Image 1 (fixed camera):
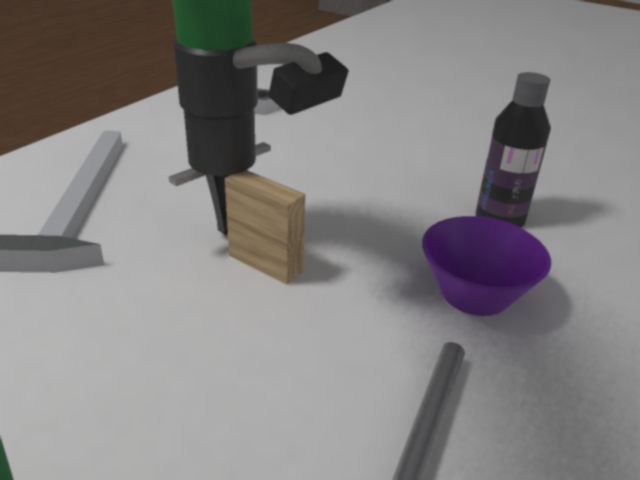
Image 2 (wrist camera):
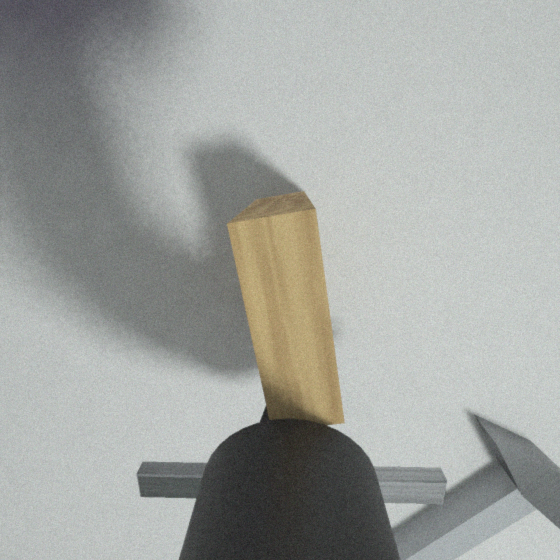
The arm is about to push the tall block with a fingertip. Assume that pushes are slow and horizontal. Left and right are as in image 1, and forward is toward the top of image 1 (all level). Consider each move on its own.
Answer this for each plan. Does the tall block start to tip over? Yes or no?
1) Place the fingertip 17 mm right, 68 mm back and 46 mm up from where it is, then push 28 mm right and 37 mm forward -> Yes
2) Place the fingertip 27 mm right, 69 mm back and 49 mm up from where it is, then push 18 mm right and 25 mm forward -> Yes
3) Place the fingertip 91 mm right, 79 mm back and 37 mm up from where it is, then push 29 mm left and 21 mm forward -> No
